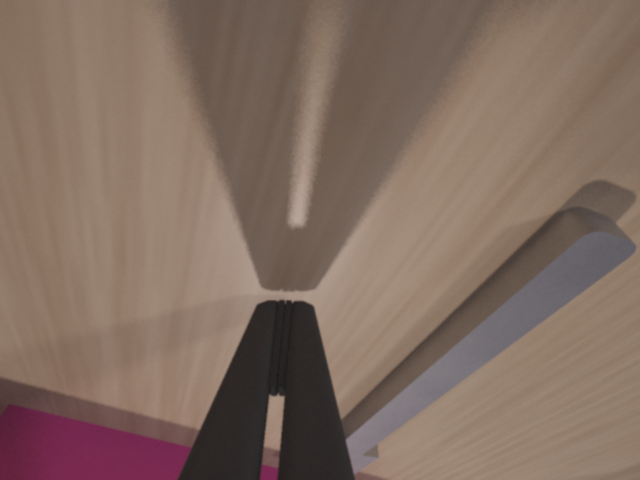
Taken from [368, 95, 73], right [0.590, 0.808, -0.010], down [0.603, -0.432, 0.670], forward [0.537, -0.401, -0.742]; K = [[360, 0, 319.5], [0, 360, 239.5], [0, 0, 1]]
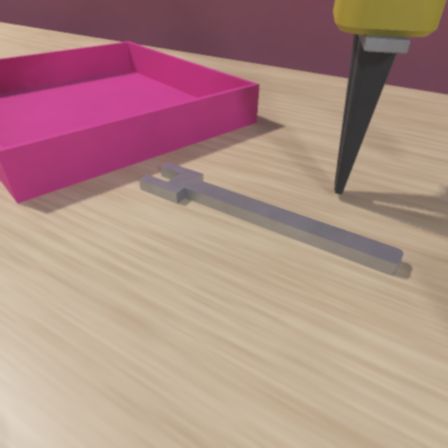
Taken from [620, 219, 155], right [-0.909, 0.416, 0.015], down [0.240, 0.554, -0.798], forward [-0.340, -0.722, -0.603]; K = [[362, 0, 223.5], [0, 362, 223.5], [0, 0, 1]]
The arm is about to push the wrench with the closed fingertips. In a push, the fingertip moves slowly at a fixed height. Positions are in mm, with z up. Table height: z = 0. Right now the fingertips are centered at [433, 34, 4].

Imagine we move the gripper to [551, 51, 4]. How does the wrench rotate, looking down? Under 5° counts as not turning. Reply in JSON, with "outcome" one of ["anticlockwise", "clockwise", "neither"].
{"outcome": "clockwise"}

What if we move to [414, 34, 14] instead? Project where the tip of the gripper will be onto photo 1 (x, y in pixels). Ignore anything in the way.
[235, 298]
